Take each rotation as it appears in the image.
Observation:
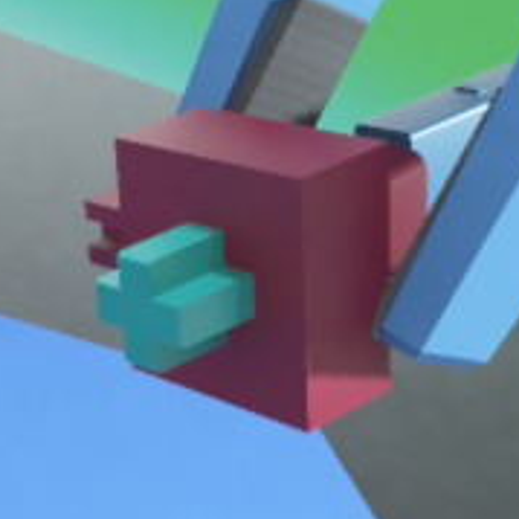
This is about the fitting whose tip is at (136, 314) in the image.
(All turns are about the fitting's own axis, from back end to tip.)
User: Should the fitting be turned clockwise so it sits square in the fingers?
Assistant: Yes
